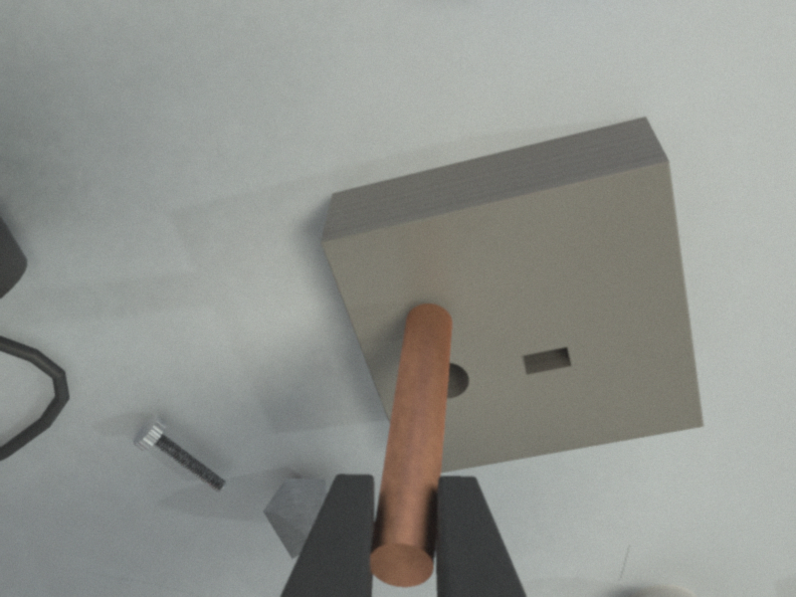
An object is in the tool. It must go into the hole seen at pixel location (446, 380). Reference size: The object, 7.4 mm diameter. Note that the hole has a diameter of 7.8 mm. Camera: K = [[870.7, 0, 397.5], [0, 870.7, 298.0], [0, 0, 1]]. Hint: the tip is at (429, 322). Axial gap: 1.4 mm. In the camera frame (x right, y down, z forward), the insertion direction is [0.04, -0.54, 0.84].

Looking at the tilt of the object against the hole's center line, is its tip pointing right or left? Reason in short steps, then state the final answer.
Tip at (429, 322)
30 mm back along its center line: (414, 452)
If it were straight, that would be at (425, 452)
The difference has a component of 11.6 px left
At about 7.63 px/mm, that's 11.6 / 7.63 = 1.5 mm
Its tail end leans asin(1.5 / 30) = 3° that way, so its tip points right
Final answer: Right
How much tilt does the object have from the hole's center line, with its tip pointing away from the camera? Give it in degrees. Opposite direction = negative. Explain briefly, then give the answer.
If it were straight, the object would be seen about 35° from end-on
It's seen about 35° from end-on
Its tail end leans 35 - 35 = 0°
Final answer: 0
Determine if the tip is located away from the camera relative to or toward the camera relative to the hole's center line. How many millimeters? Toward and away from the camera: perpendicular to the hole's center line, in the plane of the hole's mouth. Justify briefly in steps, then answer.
Tip at (429, 322), hole at (446, 380)
Gap along the axis ≈ 1.4 mm
Pushed straight in, it lands at (429, 317)
Its miss has a component of 62.7 px toward the camera
Scale that way ≈ 4.88 px/mm
Offset = 62.7 / 4.88 = 12.8 mm
Final answer: Toward, 12.8 mm
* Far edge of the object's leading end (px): (429, 341)
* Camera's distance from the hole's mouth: 14.8 cm
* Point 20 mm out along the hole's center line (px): (446, 464)
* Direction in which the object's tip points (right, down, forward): [0.10, -0.54, 0.83]
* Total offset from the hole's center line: 13.2 mm
